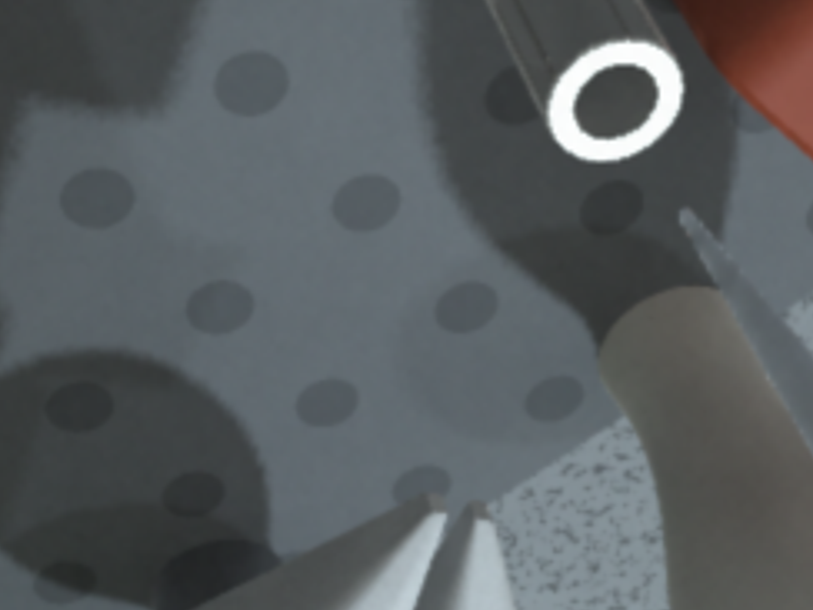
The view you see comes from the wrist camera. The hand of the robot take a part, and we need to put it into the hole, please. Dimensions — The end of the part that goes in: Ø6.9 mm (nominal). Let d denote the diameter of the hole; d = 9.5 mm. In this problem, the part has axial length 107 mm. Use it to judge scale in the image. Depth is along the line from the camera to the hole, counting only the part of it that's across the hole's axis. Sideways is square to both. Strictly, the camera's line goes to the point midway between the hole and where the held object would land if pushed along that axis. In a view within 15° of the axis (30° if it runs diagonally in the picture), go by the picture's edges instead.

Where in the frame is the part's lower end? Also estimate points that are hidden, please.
(684,214)
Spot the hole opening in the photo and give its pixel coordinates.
(616,102)
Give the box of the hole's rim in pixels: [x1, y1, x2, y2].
[572, 62, 659, 140]
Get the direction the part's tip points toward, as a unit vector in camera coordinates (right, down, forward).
[-0.26, -0.59, 0.77]
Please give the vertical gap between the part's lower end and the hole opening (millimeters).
17.9
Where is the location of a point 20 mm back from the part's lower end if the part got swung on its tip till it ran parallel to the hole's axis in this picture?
(755,345)
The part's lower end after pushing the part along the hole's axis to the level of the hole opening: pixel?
(629,112)
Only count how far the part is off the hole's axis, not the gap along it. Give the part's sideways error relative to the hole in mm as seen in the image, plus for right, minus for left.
+0.8 mm
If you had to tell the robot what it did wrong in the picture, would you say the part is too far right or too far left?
I'd say it's too far right.
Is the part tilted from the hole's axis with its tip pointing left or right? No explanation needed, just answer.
Left
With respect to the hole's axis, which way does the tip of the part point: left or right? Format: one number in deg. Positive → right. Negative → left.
-4
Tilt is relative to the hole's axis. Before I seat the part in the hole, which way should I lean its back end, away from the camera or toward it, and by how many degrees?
Away from the camera, by 8 degrees.
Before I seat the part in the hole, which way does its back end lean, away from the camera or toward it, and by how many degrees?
Toward the camera, by 8 degrees.
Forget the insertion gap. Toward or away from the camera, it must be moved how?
Toward the camera
